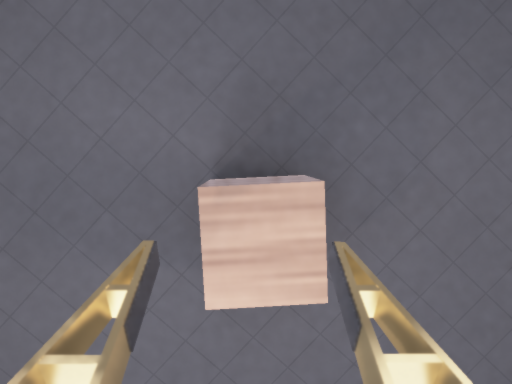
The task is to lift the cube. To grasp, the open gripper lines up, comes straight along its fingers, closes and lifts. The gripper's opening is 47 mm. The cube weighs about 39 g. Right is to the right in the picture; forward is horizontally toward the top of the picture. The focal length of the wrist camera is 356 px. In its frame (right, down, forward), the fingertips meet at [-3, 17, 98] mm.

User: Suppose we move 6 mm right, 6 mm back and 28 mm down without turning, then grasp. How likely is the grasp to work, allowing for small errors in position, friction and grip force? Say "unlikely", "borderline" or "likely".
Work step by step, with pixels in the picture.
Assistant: Open fingertips: [194, 248] and [326, 249]
Their height above the table: 28 mm
Way in: clear.
The fingers overlap it by 15 mm from their tips.
Width at the pads: 40 mm
Once gripped, the pads press on it head-on.
Weight: about 39 g
Center of mass: [261, 233]
The pads can hold that.
Answer: likely
